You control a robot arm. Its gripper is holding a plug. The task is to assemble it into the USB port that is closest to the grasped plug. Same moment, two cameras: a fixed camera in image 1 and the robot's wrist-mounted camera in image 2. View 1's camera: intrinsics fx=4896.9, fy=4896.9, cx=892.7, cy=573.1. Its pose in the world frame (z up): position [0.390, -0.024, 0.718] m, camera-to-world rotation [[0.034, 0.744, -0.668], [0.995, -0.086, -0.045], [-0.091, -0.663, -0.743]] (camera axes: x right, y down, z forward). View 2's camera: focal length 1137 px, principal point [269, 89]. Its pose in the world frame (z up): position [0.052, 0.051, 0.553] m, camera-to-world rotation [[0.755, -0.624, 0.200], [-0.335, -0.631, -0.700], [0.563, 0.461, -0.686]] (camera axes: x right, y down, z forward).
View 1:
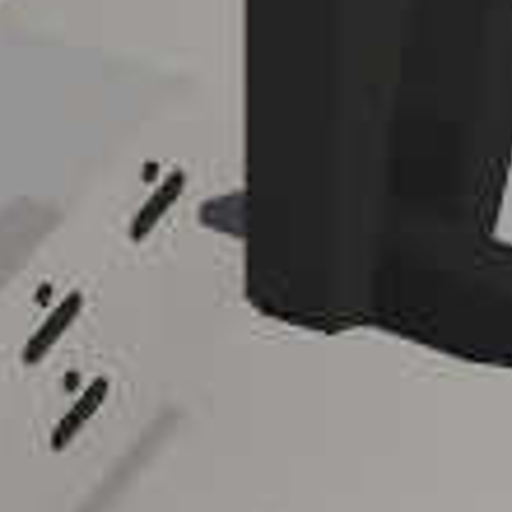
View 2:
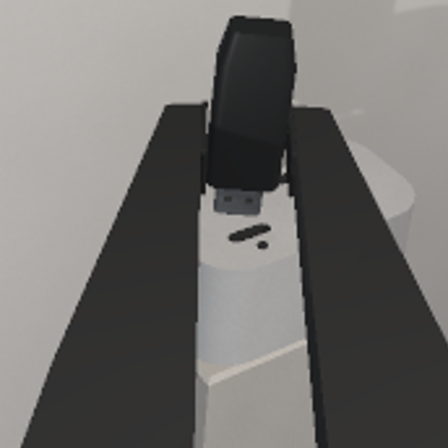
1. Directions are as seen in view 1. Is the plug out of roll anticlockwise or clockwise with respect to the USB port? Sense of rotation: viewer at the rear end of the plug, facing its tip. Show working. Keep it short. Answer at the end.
Across its tip, its midline runs from [223, 219] to [227, 192]
Matched to the USB port, that would run from [227, 216] to [222, 196]
So it's rolled about 32° clockwise
=> clockwise

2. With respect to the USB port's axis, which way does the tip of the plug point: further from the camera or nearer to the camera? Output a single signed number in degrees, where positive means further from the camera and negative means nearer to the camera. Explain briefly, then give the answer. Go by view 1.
If it were straight, the plug would be seen about 59° from end-on
It's seen about 58° from end-on
Its rear end leans 59 - 58 = 1° nearer to the camera, so its tip points further from the camera
=> +1

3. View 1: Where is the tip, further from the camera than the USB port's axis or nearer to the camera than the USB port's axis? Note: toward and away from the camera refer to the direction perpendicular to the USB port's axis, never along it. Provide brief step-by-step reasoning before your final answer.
View 1: tip at [225, 206], USB port at [157, 205]
View 2: tip at [236, 211], USB port at [249, 232]
Let g be the gap along the axis, d the offset away from view 1's camera, and s the offset downward in view 1
s ≈ -1.7 mm
In view 1 it looks 5.6 mm out along the axis: 0.85 g + 0.52 d = 5.6
In view 2 it looks -2.6 mm across the axis (right is positive): -0.97 d + 0.25 s = -2.6
Solving: g = 5.2 mm, d = 2.2 mm
=> further

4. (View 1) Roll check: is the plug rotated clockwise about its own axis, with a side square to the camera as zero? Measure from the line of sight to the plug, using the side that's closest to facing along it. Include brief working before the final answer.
Across its tip, its midline runs from [223, 219] to [227, 192]
Square to the camera, that would run from [220, 219] to [229, 192]
So it's rolled about 20° anticlockwise
=> no

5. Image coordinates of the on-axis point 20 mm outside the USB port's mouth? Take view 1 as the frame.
[347, 266]

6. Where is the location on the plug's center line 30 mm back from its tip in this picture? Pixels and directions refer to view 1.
[505, 308]

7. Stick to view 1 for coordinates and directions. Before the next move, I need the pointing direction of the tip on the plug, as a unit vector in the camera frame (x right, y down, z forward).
[-0.86, -0.32, 0.40]

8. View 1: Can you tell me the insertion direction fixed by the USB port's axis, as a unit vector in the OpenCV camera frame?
[-0.88, -0.30, 0.37]

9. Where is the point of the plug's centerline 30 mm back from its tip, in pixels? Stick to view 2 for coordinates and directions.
[256, 60]

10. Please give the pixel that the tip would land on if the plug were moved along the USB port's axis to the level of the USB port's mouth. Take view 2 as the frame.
[234, 235]

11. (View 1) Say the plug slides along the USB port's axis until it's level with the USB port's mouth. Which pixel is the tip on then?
[176, 190]

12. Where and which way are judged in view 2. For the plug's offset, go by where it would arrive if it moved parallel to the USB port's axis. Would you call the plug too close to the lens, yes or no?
Yes

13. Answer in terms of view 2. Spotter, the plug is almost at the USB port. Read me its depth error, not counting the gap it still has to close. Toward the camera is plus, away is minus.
+1.1 mm
